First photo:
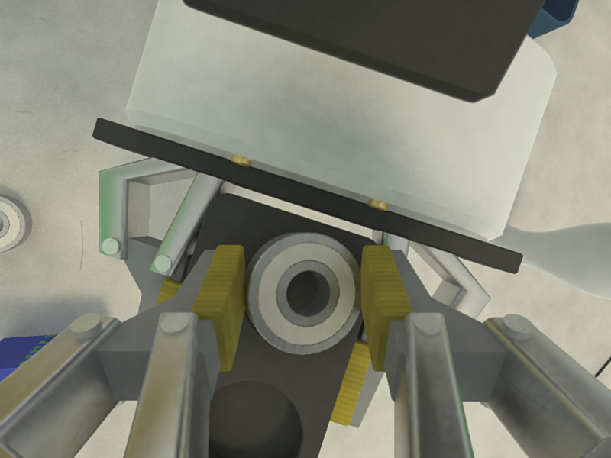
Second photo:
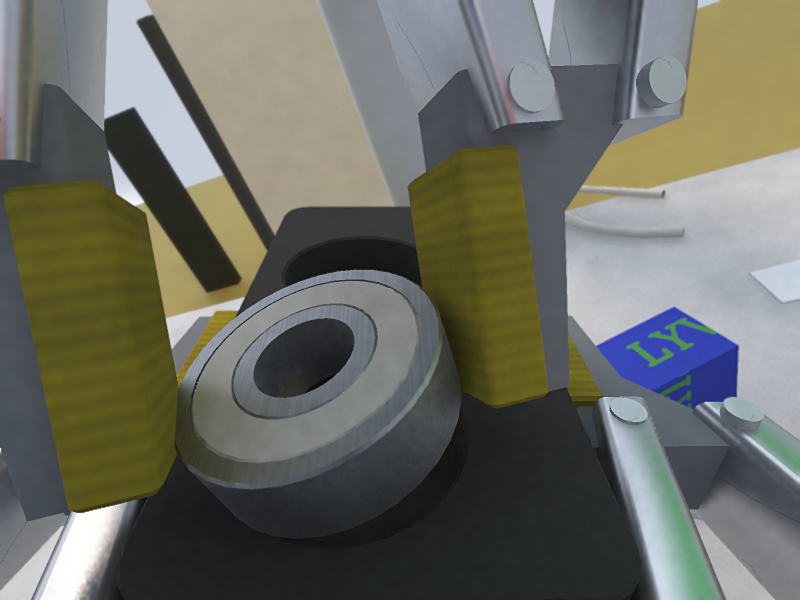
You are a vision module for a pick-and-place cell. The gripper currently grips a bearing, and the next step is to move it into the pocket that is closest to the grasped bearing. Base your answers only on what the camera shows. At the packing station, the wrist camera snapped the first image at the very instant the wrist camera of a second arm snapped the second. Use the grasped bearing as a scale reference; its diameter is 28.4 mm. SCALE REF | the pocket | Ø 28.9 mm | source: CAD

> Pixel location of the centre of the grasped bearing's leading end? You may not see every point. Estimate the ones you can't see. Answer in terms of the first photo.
(298, 287)
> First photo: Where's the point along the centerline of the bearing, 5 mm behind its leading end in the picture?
(304, 291)
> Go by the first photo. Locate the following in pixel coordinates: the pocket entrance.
(294, 292)
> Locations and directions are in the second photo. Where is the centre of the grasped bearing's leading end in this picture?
(335, 408)
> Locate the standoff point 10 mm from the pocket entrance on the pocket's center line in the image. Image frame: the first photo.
(292, 299)
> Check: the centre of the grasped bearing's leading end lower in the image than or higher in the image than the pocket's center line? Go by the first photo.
higher
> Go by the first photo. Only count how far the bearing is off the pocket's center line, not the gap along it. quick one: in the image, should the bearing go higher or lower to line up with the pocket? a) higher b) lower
b
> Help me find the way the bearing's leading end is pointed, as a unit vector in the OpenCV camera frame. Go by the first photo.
[-0.30, 0.00, 0.95]
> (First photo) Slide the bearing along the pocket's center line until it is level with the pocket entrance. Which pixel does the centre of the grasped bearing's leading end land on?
(298, 284)
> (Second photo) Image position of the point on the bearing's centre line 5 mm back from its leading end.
(317, 379)
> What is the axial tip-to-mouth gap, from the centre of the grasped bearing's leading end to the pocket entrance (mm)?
5.5 mm
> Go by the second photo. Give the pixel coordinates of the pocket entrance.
(344, 428)
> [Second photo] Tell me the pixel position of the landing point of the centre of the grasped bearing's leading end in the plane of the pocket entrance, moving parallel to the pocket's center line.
(338, 443)
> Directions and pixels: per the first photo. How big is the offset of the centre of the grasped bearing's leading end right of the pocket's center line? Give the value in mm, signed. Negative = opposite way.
1.2
